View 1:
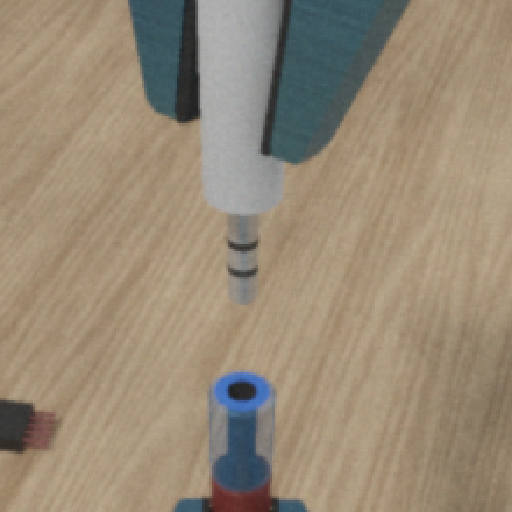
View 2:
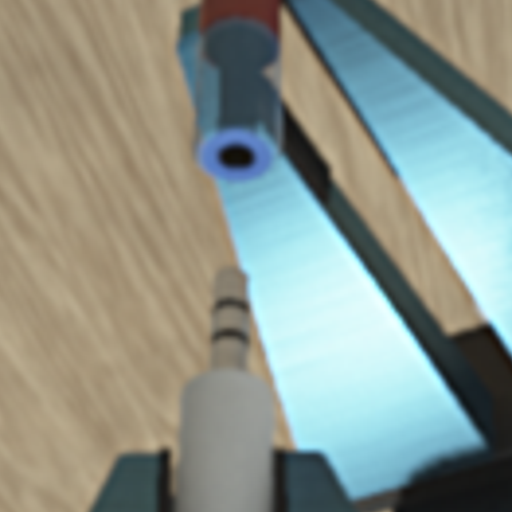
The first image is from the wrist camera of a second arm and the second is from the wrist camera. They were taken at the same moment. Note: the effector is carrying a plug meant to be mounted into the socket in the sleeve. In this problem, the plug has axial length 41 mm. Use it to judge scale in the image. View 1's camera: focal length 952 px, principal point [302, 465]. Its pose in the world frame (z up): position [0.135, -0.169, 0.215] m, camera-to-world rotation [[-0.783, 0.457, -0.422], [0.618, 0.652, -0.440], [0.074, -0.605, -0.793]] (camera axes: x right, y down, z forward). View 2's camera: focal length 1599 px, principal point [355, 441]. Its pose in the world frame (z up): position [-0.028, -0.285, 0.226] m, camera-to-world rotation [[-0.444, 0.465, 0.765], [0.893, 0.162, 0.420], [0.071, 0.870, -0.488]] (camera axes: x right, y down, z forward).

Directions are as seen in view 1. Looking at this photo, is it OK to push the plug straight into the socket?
Yes. It's lined up and straight, so guide it straight in.
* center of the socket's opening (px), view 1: [242, 391]
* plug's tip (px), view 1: [242, 298]
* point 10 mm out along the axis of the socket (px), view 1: [242, 331]
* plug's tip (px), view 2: [232, 274]
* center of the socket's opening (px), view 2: [236, 156]
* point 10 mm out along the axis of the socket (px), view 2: [234, 234]
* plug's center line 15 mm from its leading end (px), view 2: [227, 406]
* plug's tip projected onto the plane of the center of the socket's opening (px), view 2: [236, 156]
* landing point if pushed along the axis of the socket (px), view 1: [241, 391]
